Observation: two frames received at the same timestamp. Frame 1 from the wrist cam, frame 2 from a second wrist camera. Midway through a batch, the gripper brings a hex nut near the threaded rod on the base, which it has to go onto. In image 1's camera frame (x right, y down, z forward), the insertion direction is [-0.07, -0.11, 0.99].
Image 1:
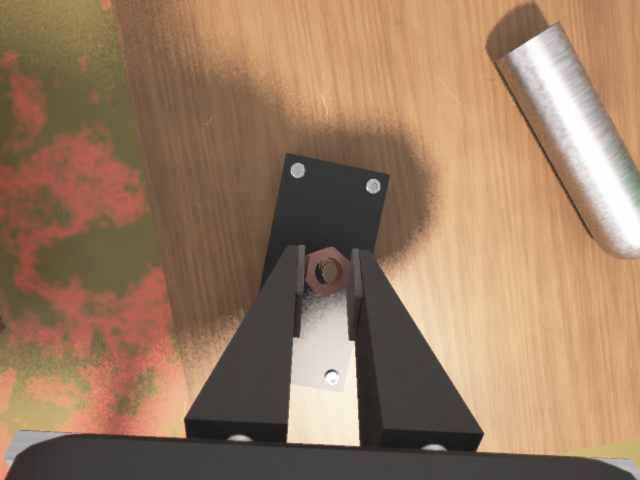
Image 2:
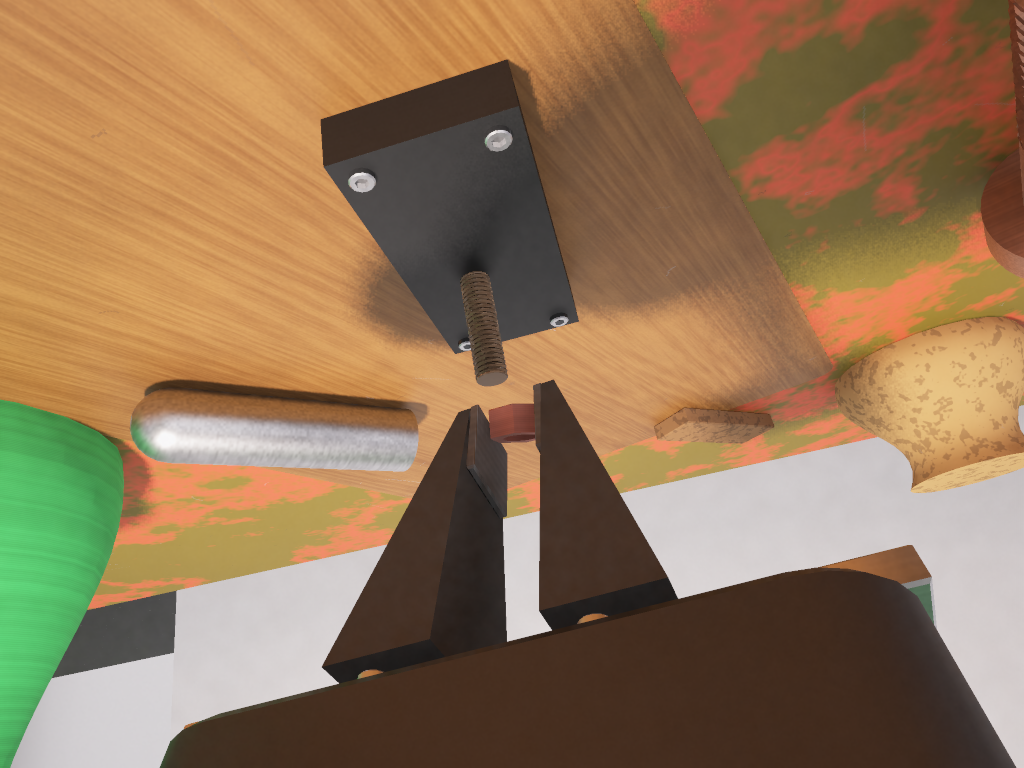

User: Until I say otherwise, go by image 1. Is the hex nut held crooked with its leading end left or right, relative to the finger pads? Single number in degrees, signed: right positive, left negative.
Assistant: -10
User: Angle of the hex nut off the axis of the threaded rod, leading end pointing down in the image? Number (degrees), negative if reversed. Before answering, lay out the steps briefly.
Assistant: Leading end at (323, 271)
10 mm back along its center line: (331, 272)
If it were straight, that would be at (326, 277)
The difference has a component of 4.8 px up in the image
At about 3.46 px/mm, that's 4.8 / 3.46 = 1.4 mm
Its tail end leans asin(1.4 / 10) = 8° that way, so its leading end points down in the image
Answer: 8
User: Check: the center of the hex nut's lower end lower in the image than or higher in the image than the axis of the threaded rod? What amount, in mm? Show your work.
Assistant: Leading end at (323, 271), threaded rod at (335, 273)
Gap along the axis ≈ 8.6 mm
Pushed straight on, it lands at (321, 266)
Its miss has a component of 7.0 px up in the image
Scale that way ≈ 3.08 px/mm
Offset = 7.0 / 3.08 = 2.3 mm
Answer: 2.3 mm higher
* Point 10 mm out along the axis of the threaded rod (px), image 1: (338, 279)
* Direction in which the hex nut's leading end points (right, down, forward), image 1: [-0.22, 0.03, 0.97]
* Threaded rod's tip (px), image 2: (492, 379)
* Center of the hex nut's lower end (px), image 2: (518, 409)
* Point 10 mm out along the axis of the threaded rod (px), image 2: (498, 417)
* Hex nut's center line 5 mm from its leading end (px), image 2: (520, 430)
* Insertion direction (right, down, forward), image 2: [-0.17, -0.89, 0.42]
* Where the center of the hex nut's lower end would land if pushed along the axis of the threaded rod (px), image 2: (512, 377)
